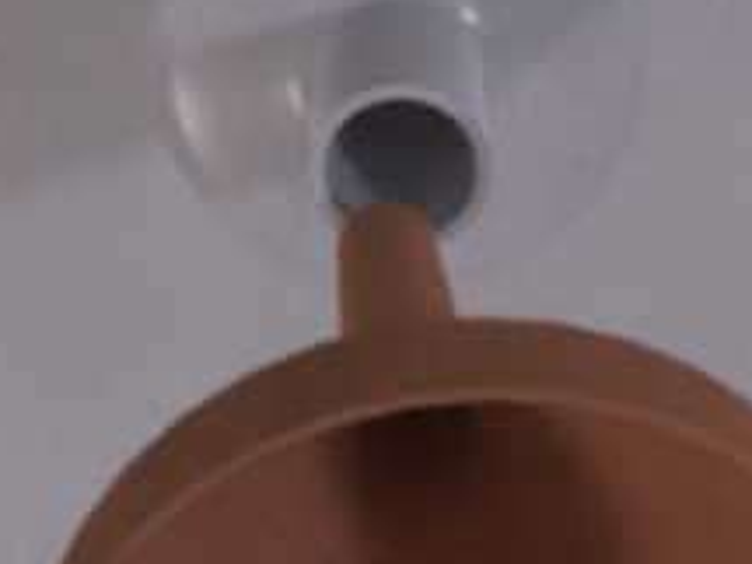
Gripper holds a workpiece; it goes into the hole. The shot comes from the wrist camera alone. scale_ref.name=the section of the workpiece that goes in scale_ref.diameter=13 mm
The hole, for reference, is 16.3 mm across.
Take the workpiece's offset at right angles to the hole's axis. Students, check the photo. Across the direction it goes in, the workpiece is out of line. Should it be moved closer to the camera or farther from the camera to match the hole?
Closer
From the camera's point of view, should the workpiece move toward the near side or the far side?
Toward the near side.
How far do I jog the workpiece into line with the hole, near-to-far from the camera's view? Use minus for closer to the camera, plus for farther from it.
-6.7 mm
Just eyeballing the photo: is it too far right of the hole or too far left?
It's too far left.
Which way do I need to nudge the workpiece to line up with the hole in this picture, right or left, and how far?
Right, 1.6 mm
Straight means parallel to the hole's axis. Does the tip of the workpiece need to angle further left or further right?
Further right
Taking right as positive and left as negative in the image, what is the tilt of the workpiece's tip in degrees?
-4.0°
